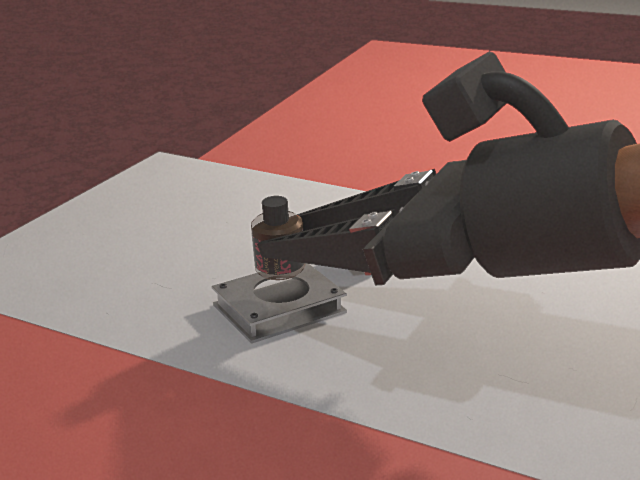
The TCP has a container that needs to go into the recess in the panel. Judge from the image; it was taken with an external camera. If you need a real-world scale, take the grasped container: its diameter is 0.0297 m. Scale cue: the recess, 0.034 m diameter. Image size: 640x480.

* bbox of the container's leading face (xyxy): [258, 258, 301, 280]
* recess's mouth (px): (281, 288)
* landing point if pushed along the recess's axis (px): (281, 294)
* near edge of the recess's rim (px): (282, 302)
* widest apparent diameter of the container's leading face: 43 px
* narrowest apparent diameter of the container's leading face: 22 px
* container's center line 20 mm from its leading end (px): (277, 239)
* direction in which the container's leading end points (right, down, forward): [0.05, 0.88, 0.48]
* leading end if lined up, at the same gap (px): (280, 263)
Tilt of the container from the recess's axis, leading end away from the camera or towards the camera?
away
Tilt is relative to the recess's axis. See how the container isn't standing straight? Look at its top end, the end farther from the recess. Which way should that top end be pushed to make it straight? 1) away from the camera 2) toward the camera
1
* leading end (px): (280, 269)
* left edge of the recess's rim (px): (253, 290)
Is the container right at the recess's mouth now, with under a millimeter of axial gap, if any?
no
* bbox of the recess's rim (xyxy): [253, 275, 309, 302]
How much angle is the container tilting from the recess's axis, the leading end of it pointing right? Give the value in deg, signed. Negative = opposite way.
+1.7
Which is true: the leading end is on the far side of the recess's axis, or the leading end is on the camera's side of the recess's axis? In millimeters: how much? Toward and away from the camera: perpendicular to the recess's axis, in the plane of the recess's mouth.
7 mm to the camera's side
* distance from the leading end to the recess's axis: 7 mm
